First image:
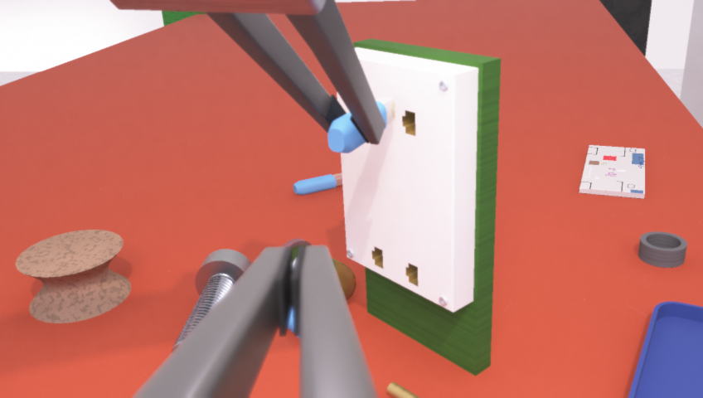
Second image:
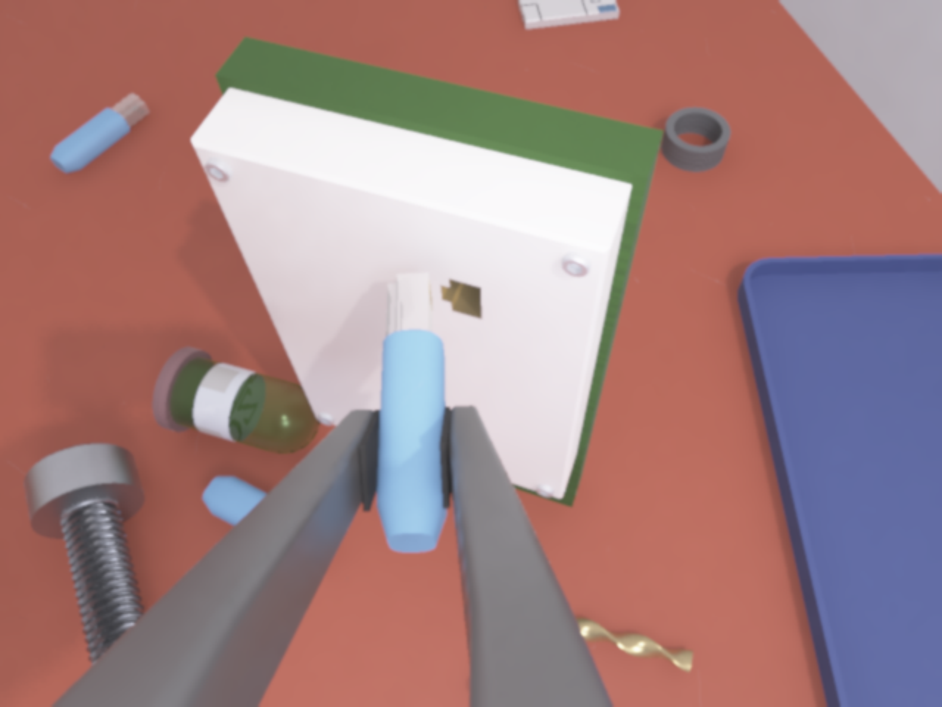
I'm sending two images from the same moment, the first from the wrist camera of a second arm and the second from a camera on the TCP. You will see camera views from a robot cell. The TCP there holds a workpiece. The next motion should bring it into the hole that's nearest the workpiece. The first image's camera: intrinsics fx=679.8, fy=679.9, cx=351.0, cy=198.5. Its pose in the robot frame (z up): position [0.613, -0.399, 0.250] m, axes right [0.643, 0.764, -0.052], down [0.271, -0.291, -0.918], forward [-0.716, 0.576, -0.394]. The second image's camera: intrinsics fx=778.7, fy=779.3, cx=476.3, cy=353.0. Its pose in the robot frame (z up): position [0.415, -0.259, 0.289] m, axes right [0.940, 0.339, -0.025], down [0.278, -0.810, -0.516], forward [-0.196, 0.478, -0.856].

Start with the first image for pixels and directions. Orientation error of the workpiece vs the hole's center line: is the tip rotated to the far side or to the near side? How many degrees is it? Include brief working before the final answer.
If it were straight, the workpiece would be seen about 49° from end-on
It's seen about 30° from end-on
Its tail end leans 49 - 30 = 19° to the near side, so its tip points to the far side
So: far side, 19°
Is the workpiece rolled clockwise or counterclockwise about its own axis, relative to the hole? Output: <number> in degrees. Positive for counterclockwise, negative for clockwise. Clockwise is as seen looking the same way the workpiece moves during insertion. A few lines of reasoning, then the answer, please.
Across its tip, its midline runs from (389, 96) to (389, 119)
Matched to the hole, that would run from (389, 96) to (389, 119)
So it's rolled about 0°
So: 0
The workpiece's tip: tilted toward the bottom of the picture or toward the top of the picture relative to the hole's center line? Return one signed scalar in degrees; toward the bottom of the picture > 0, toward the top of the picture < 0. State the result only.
-8
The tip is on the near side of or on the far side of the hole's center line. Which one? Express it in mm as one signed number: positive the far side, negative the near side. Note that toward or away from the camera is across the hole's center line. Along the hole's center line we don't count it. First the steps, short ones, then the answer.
The first image: tip at (389, 108), hole at (410, 123)
The second image: tip at (415, 289), hole at (465, 299)
Let g be the gap along the axis, d the offset away from the first image's camera, and s the offset downward in the first image
s ≈ -10.3 mm
In the first image it looks 7.9 mm out along the axis: 0.74 g + 0.67 d + 0.01 s = 7.9
In the second image it looks -10.7 mm across the axis (right is positive): -0.79 d + 0.61 s = -10.7
Solving: g = 5.8 mm, d = 5.6 mm
So: 5.6
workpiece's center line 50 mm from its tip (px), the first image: (341, 137)
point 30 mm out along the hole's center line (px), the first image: (365, 137)
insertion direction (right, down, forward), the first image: [0.76, -0.29, 0.58]
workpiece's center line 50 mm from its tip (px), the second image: (412, 516)
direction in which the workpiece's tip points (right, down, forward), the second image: [-0.03, -0.85, 0.52]
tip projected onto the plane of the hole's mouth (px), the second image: (425, 268)
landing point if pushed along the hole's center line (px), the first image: (397, 105)
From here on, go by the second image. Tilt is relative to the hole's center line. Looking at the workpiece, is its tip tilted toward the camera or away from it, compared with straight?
away
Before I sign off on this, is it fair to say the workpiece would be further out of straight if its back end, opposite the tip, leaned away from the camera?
No
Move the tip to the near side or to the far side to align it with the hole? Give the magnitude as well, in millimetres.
far side, 4.4 mm
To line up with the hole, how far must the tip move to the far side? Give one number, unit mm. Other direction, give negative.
4.4
